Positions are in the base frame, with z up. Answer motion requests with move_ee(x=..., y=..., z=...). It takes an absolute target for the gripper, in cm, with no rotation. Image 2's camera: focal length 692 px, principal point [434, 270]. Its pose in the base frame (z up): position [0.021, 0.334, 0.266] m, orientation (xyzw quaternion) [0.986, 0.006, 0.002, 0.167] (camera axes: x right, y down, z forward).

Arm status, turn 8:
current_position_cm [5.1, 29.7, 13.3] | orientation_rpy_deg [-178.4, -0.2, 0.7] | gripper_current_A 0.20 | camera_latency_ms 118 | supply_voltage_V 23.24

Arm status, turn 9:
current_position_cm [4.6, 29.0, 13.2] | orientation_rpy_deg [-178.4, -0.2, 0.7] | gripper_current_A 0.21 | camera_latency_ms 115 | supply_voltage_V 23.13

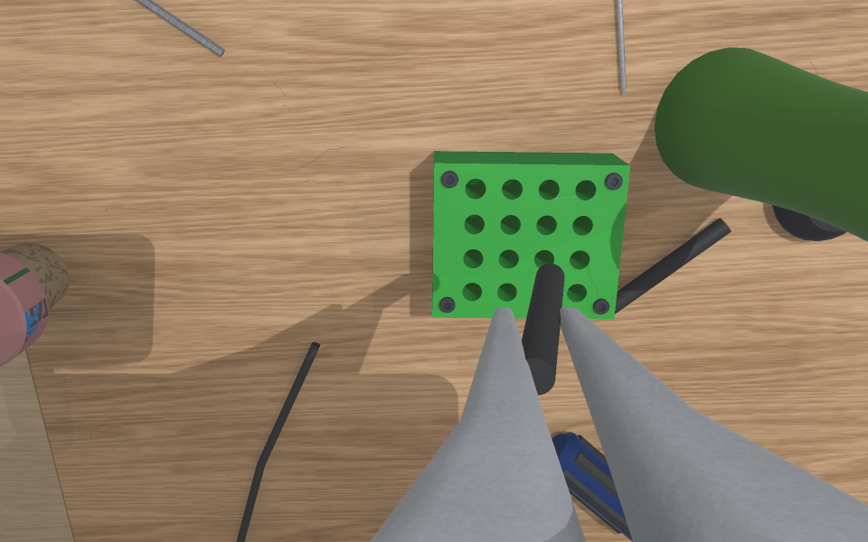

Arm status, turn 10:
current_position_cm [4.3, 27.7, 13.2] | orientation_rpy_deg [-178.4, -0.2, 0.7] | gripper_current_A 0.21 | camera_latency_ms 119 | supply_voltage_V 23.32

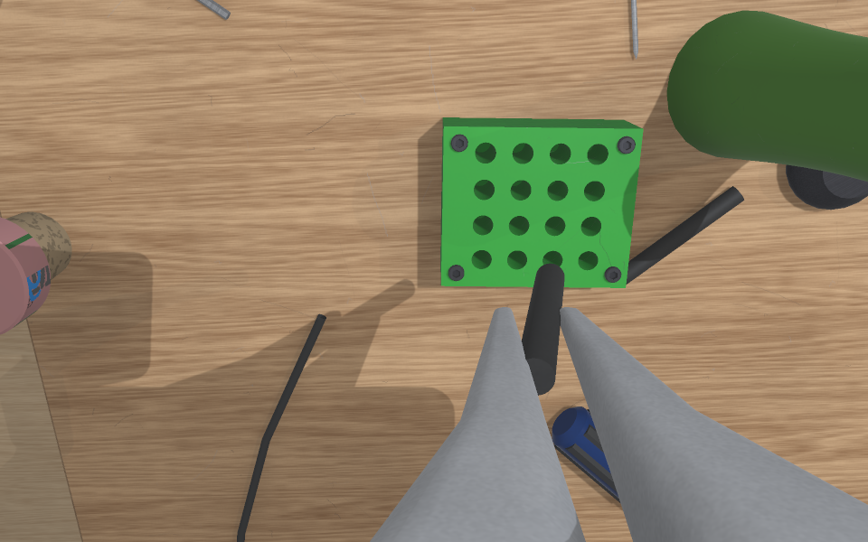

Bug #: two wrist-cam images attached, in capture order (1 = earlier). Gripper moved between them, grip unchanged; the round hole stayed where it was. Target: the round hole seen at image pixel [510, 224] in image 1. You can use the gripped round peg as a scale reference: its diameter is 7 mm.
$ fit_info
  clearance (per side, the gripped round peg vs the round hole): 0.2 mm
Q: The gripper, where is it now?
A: [4.3, 27.7, 13.2]

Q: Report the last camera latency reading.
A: 119 ms

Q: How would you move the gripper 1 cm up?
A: move_ee(x=4.3, y=27.7, z=14.2)

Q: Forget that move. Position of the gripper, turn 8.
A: [5.1, 29.7, 13.3]
